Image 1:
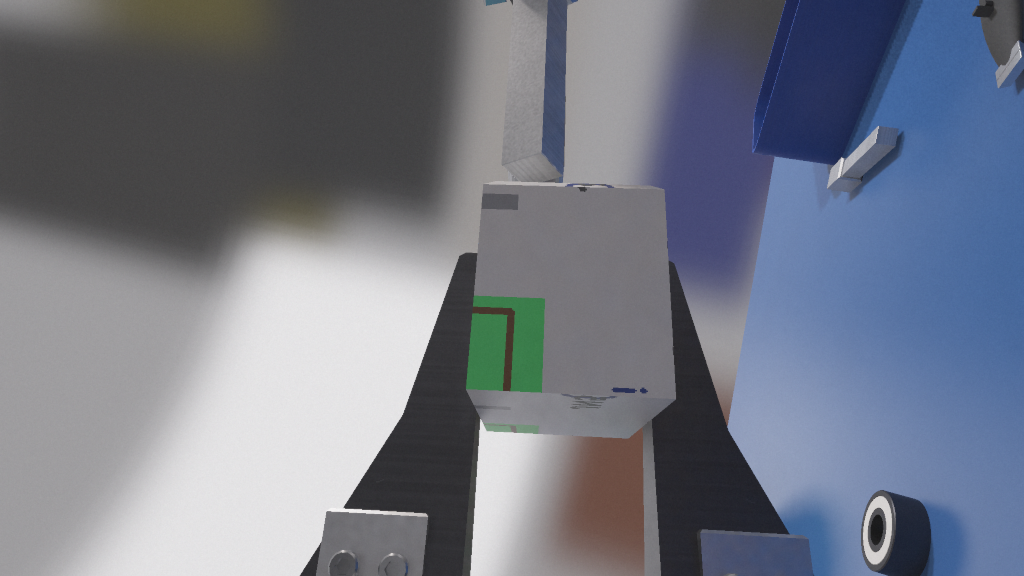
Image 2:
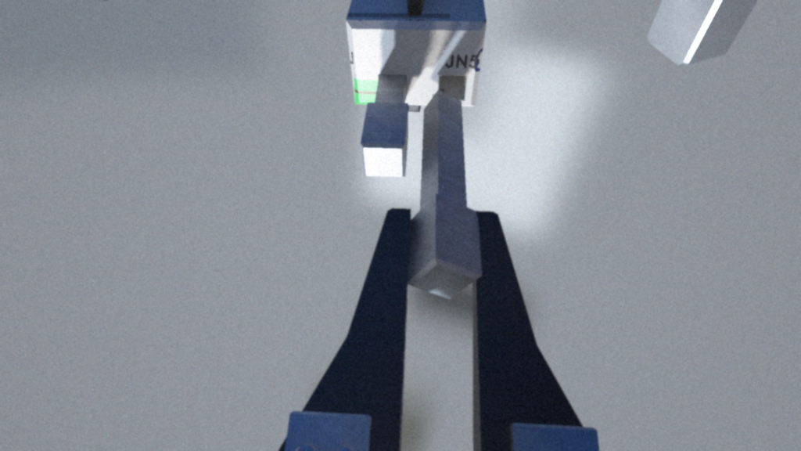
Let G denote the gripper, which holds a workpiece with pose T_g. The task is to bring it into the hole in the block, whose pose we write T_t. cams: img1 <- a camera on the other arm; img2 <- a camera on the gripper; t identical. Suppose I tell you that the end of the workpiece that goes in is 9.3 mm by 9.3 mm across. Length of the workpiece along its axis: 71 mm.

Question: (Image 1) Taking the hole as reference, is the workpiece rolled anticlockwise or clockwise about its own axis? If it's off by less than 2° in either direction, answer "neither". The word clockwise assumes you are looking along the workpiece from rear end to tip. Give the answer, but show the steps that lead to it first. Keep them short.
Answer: Across its tip, its midline runs from (513, 176) to (552, 164)
Matched to the hole, that would run from (509, 170) to (555, 171)
So it's rolled about 30° clockwise
So: clockwise
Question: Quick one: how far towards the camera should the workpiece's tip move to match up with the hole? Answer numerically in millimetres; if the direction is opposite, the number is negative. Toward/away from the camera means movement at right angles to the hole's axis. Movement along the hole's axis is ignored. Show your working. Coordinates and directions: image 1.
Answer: Image 1: tip at (532, 170), hole at (532, 202)
Image 2: tip at (442, 105), hole at (452, 88)
Let g be the gap along the axis, d the offset away from image 1's camera, and s the offset to the right in image 1
s ≈ -0.3 mm
In image 1 it looks 6.4 mm out along the axis: 0.86 g - 0.51 d = 6.4
In image 2 it looks -3.5 mm across the axis (right is positive): -1.0 d + 0.08 s = -3.5
Solving: g = 9.5 mm, d = 3.5 mm
So: 3.5
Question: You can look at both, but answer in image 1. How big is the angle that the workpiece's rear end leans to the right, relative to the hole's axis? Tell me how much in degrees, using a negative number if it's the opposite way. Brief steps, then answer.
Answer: Tip at (532, 170)
30 mm back along its center line: (538, 57)
If it were straight, that would be at (538, 57)
The difference has a component of 0.0 px to the right
At about 4.47 px/mm, that's 0.0 / 4.47 = 0.0 mm
Its rear end leans asin(0.0 / 30) = 0° that way
So: 0
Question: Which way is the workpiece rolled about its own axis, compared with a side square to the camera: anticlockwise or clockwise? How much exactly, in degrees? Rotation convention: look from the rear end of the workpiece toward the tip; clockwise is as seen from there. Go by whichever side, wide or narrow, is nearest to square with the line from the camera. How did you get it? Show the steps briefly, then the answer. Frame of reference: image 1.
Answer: Across its tip, its midline runs from (513, 176) to (552, 164)
Square to the camera, that would run from (509, 170) to (555, 171)
So it's rolled about 31° clockwise
So: clockwise, 31°
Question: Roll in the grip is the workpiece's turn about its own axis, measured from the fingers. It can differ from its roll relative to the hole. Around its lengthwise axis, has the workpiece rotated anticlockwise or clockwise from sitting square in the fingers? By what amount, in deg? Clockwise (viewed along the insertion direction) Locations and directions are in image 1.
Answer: clockwise, 30°
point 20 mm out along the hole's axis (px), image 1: (536, 118)
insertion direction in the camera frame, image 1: [-0.05, 0.93, -0.38]
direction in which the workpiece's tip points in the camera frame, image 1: [-0.05, 0.93, -0.38]
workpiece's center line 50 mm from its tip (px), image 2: (443, 216)
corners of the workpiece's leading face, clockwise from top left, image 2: (438, 88), (461, 101), (446, 120), (423, 108)
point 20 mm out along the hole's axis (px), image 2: (453, 123)
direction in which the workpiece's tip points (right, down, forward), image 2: [0.06, -0.77, 0.64]
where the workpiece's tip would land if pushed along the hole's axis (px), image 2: (442, 89)
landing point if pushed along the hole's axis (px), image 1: (530, 211)
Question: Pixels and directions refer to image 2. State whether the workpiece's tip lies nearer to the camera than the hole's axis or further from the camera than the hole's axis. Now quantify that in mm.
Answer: further, 0.1 mm
